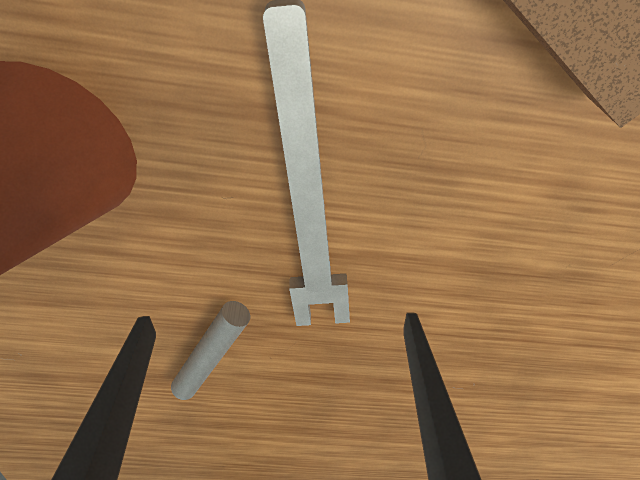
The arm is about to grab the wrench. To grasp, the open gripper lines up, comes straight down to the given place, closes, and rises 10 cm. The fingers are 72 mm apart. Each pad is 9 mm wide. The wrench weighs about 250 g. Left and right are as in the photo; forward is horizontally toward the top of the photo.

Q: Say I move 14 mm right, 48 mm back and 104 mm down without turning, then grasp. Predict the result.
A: It's held firmly, and lifts cleanly.

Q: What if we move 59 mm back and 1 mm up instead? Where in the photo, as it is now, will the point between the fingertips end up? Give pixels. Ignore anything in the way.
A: (288, 423)

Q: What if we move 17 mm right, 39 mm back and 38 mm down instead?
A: (330, 306)
